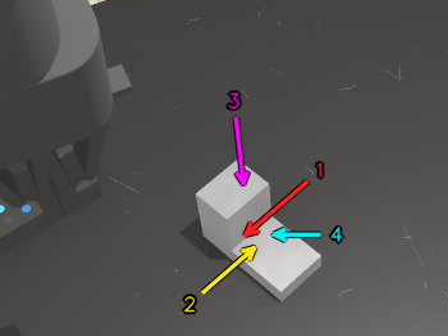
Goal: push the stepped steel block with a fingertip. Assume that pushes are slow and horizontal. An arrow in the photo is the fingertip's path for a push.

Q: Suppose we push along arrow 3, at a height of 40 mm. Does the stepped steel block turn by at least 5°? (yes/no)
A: no
